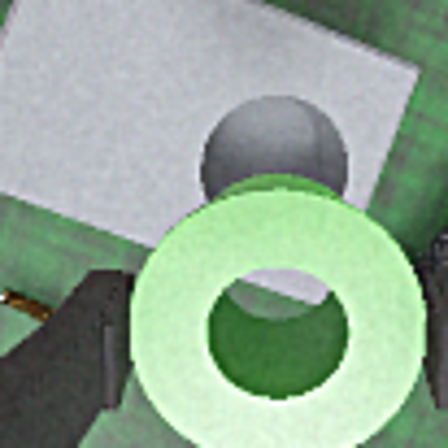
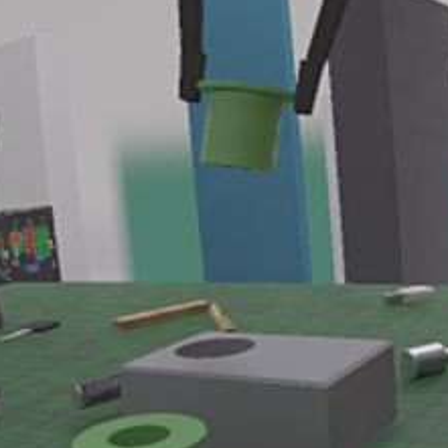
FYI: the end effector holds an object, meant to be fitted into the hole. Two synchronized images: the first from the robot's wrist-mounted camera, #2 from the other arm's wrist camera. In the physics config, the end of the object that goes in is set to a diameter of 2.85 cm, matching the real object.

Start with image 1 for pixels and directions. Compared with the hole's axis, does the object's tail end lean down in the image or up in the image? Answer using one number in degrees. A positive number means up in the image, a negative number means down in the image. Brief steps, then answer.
Leading end at x=277, y=263
30 mm back along its center line: x=277, y=333
If it were straight, that would be at x=326, y=311
The difference has a component of 20.5 px down in the image
At about 7.43 px/mm, that's 20.5 / 7.43 = 2.8 mm
Its tail end leans asin(2.8 / 30) = 5° that way, so its leading end points up in the image
=> -5
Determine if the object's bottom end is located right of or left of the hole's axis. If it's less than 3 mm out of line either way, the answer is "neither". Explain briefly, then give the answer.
Leading end at x=277, y=263, hole at x=275, y=170
Gap along the axis ≈ 69.7 mm
Pushed straight in, it lands at x=209, y=196
Its miss has a component of 65.7 px left
Scale that way ≈ 4.57 px/mm
Offset = 65.7 / 4.57 = 14.4 mm
=> Left
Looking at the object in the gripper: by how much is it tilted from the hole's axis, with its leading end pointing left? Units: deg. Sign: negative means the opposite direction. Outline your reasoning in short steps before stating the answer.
Leading end at x=277, y=263
30 mm back along its center line: x=277, y=333
If it were straight, that would be at x=326, y=311
The difference has a component of 46.9 px left
At about 7.56 px/mm, that's 46.9 / 7.56 = 6.2 mm
Its tail end leans asin(6.2 / 30) = 12° that way, so its leading end points right
=> -12
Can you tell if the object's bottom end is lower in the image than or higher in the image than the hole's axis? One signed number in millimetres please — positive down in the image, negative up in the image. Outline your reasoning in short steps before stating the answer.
Leading end at x=277, y=263, hole at x=275, y=170
Gap along the axis ≈ 69.7 mm
Pushed straight in, it lands at x=209, y=196
Its miss has a component of 23.9 px down in the image
Scale that way ≈ 4.6 px/mm
Offset = 23.9 / 4.6 = 5.2 mm
=> 5.2
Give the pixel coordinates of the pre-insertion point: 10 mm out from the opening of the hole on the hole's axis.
x=285, y=176
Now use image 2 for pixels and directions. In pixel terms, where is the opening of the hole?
x=215, y=347
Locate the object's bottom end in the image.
x=236, y=167
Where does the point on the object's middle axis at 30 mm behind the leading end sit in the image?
x=247, y=91
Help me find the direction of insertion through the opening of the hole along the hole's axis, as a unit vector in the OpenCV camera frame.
[0.08, 0.97, 0.24]
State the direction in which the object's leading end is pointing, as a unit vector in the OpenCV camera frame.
[-0.14, 0.98, 0.18]
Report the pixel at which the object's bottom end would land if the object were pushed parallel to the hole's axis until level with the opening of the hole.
x=253, y=342
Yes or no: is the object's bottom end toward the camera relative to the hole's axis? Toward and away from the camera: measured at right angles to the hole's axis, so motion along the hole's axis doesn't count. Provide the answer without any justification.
No
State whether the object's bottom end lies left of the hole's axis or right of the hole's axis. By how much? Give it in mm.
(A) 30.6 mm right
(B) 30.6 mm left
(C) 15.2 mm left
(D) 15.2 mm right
D
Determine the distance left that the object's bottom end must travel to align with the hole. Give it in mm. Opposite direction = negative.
15.2
